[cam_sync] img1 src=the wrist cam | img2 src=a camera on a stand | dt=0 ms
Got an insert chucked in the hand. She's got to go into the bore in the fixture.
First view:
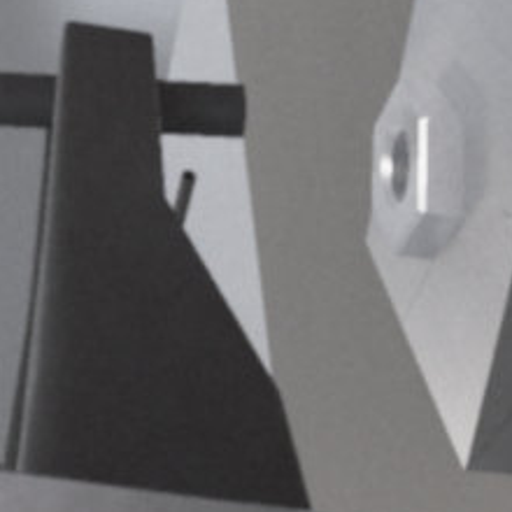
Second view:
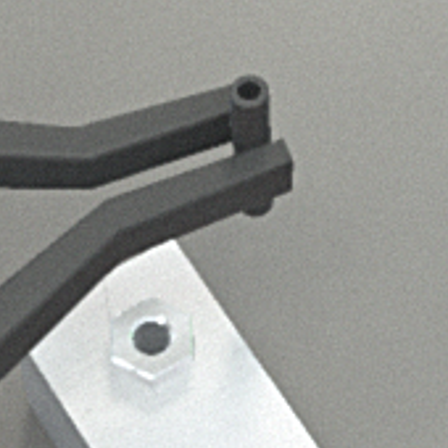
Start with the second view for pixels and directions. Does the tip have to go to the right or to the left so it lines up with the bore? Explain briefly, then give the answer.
Tip at [255, 201], bore at [151, 336]
Gap along the axis ≈ 9.3 mm
Pushed straight in, it lands at [255, 229]
Its miss has a component of 108.9 px to the right
Scale that way ≈ 5.98 px/mm
Offset = 108.9 / 5.98 = 18.2 mm
So: Left
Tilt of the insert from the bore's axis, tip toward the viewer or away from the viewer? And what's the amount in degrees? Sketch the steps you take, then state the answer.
If it were straight, the insert would be seen about 31° from end-on
It's seen about 34° from end-on
Its rear end leans 34 - 31 = 3° away from the viewer, so its tip points toward the viewer
So: 3 deg toward
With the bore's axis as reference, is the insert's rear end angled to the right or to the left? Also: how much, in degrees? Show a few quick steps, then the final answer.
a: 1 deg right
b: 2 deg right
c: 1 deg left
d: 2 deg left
Tip at [255, 201]
20 mm back along its center line: [251, 129]
If it were straight, that would be at [254, 135]
The difference has a component of 3.4 px to the left
At about 6.37 px/mm, that's 3.4 / 6.37 = 0.5 mm
Its rear end leans asin(0.5 / 20) = 1° that way, so its tip points to the right
So: c
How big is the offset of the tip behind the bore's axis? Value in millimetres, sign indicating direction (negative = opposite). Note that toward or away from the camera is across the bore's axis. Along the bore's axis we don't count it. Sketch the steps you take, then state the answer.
The second view: tip at [255, 201], bore at [151, 336]
The first view: tip at [242, 111], bore at [394, 165]
Let g be the gap along the axis, d the offset away from the second view's camera, and s the offset to the right in the second view
s ≈ 18.2 mm
In the second view it looks 20.5 mm out along the axis: 0.46 g + 0.89 d - 0.05 s = 20.5
In the first view it looks 17.0 mm out along the axis: 0.95 g + 0.26 d + 0.18 s = 17.0
Solving: g = 9.2 mm, d = 19.3 mm
So: +19.3
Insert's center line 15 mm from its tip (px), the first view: [111, 104]
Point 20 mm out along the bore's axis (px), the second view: [145, 277]
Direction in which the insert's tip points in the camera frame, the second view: [0.04, 0.45, 0.89]
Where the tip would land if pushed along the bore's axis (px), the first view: [321, 119]
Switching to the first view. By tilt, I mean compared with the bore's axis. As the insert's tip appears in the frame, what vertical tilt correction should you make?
Tip tilted down
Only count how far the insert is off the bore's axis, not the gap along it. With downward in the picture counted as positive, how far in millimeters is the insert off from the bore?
-3.7 mm
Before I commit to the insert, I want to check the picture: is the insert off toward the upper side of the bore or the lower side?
It's off toward the upper side in the picture.
